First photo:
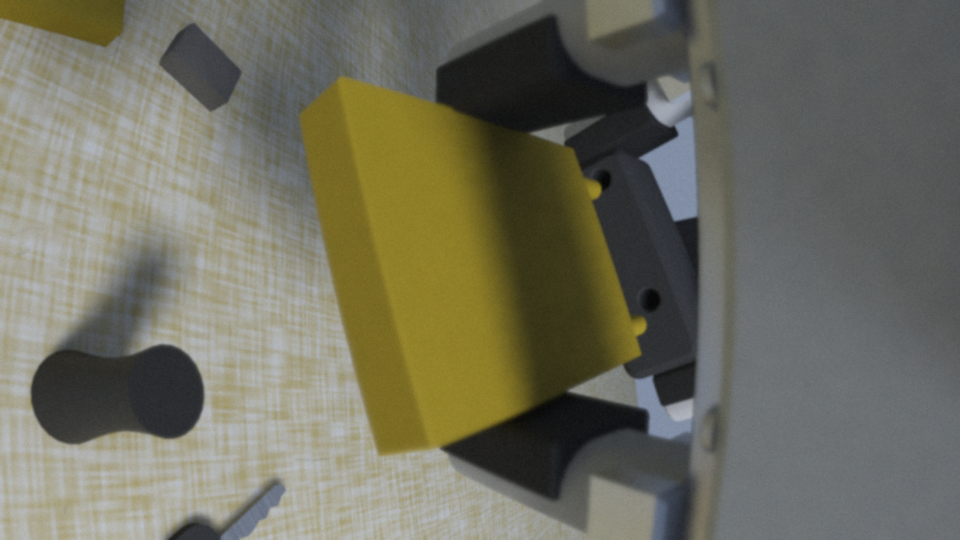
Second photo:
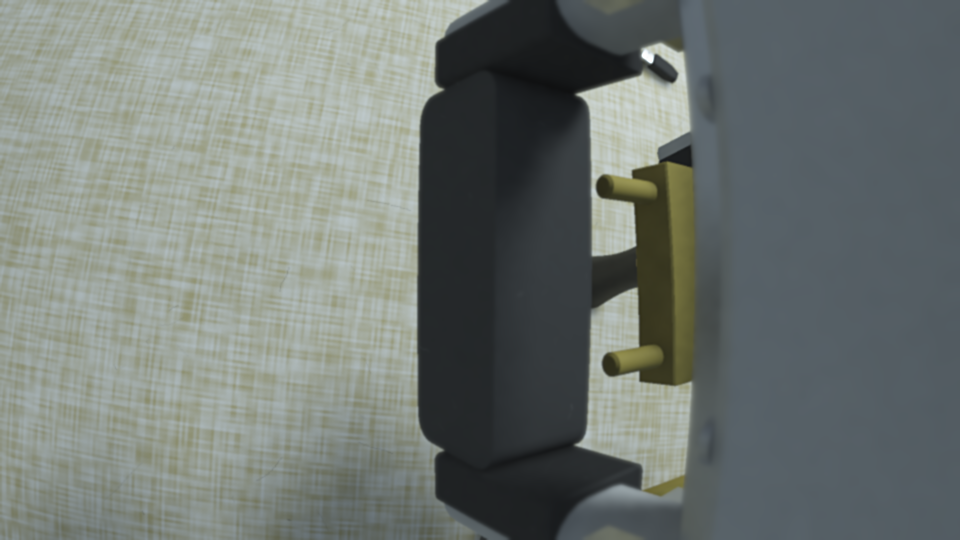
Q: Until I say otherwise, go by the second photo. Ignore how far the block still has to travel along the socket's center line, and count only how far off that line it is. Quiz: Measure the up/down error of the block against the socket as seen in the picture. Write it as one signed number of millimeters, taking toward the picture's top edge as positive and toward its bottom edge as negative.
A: +5.1 mm
